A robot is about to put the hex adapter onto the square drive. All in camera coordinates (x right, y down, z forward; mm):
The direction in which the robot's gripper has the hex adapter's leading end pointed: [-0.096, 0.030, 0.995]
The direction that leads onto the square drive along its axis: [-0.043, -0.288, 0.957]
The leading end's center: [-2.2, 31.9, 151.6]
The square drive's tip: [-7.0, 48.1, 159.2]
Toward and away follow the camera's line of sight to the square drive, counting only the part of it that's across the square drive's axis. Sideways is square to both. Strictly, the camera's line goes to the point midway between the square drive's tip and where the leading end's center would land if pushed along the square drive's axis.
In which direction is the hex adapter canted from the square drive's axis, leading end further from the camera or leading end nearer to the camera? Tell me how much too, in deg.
18° further

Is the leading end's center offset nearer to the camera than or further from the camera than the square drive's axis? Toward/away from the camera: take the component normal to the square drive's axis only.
Nearer

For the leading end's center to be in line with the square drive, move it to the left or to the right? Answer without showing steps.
Left

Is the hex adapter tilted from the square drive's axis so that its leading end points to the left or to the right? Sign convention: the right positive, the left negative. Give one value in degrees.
-3
